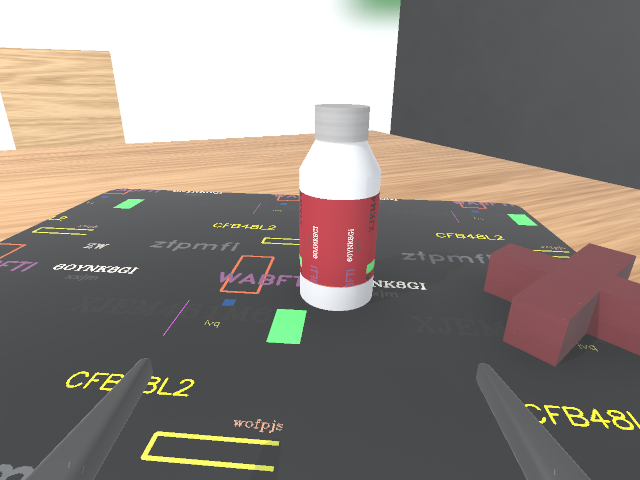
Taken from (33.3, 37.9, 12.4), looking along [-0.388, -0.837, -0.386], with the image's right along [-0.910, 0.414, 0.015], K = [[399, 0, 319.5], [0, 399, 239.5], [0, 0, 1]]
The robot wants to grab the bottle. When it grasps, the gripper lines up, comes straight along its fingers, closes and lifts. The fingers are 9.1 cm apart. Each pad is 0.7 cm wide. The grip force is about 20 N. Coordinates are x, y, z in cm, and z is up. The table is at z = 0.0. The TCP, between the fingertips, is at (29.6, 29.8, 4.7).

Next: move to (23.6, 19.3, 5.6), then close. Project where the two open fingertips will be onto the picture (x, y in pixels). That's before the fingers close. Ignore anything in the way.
(255, 205) and (420, 208)

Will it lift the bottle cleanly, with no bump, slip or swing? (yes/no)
yes
